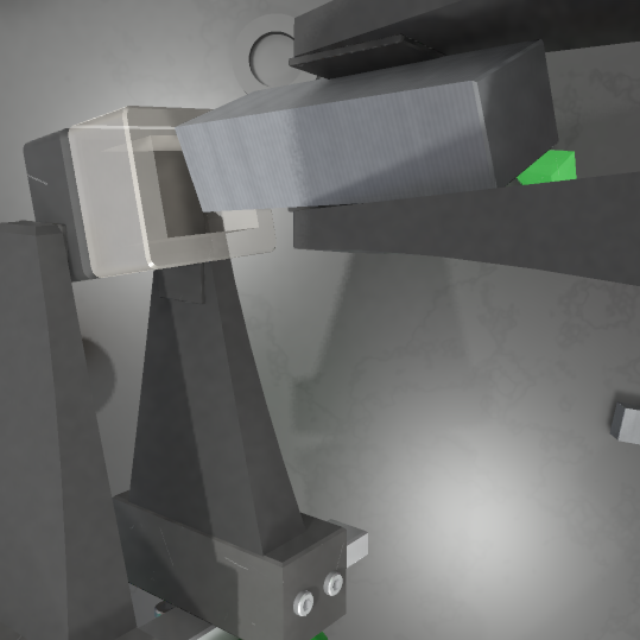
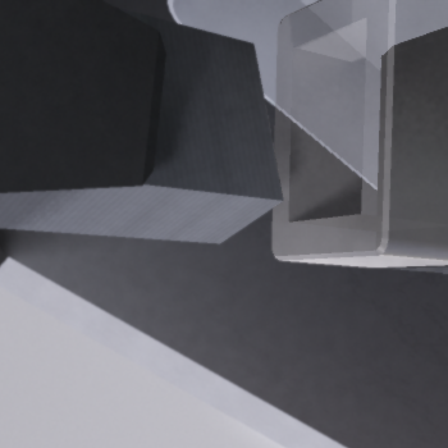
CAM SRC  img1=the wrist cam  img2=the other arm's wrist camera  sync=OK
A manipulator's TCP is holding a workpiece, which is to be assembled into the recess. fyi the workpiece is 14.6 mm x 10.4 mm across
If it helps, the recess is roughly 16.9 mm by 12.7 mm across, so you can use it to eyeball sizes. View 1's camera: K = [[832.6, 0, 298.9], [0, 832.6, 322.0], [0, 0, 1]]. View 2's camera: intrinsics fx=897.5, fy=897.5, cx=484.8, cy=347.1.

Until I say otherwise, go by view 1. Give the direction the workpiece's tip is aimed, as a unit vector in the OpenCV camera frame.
[-0.76, -0.05, 0.65]
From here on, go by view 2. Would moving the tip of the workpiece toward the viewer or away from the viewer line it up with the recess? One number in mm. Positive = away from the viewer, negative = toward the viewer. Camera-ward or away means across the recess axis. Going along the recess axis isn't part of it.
-3
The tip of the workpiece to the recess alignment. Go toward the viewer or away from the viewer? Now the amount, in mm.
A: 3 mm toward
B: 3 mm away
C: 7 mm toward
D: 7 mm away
A
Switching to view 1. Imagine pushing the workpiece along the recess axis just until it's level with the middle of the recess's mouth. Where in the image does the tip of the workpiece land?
(190, 160)
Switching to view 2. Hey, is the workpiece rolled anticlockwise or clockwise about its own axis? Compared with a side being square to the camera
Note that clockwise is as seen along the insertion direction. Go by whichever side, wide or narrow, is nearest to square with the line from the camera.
anticlockwise
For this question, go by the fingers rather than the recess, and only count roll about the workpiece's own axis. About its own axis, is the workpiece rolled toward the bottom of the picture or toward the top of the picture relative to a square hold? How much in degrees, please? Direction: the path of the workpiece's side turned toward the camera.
up, 26°
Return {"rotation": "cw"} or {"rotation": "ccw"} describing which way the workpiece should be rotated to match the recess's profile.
{"rotation": "cw"}
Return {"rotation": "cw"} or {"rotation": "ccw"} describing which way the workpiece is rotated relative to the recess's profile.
{"rotation": "ccw"}
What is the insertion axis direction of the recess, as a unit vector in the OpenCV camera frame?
[0.75, 0.00, 0.66]
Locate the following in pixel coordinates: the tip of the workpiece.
(239, 146)
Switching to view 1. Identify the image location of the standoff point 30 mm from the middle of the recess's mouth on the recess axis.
(400, 138)
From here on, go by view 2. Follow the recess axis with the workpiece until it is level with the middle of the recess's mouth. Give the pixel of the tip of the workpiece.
(306, 157)
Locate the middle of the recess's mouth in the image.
(325, 126)
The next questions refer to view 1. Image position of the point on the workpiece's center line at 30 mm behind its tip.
(439, 124)
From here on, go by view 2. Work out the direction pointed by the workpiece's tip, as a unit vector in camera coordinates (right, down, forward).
[0.68, -0.02, 0.74]
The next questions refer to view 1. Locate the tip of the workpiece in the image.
(227, 150)
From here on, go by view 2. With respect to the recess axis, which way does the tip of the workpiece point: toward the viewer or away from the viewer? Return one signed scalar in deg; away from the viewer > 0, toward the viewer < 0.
6
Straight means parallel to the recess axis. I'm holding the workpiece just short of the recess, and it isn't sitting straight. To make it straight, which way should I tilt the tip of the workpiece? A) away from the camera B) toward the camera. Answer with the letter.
B
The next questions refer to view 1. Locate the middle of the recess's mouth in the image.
(208, 184)
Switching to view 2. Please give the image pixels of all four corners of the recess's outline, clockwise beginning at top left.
(293, 47), (367, 17), (361, 214), (288, 222)
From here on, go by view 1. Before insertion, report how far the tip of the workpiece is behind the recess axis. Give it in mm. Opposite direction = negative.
-2
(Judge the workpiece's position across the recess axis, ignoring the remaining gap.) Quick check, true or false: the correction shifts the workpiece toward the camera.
False
